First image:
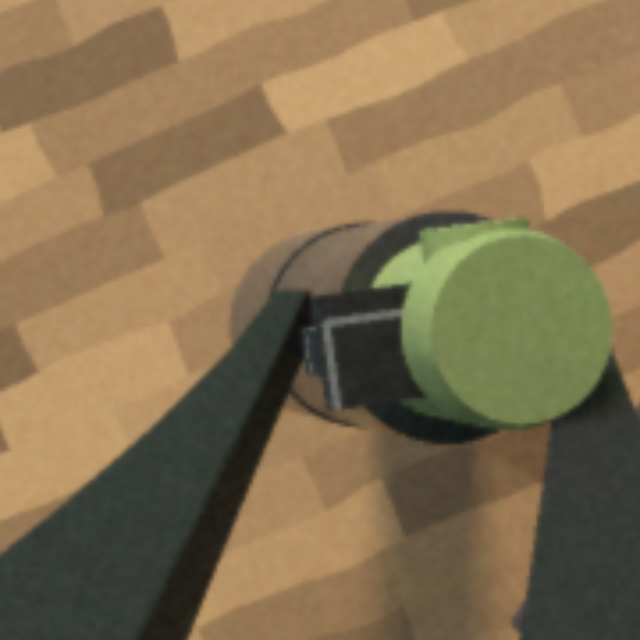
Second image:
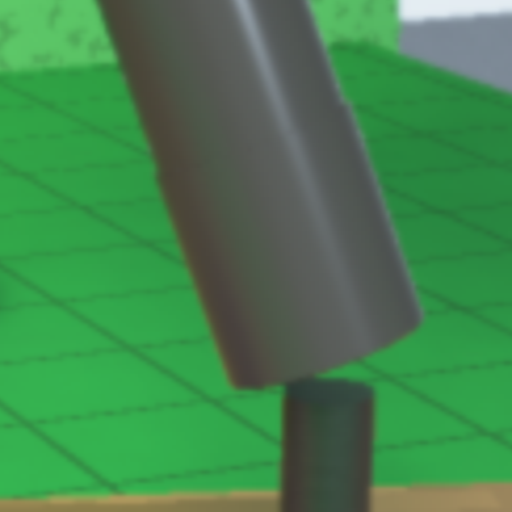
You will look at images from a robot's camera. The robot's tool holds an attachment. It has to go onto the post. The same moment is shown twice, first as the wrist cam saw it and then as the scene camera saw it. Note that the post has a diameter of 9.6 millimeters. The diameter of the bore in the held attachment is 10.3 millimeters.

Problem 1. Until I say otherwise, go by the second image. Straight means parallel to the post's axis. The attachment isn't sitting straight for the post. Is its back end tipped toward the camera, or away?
Away
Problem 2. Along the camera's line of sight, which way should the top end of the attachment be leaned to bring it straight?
Toward the camera
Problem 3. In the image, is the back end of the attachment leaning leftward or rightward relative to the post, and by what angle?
Leftward, 21°
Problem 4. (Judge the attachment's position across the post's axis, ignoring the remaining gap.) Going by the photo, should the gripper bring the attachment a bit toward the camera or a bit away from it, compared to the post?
A bit away from the camera, 1 mm.
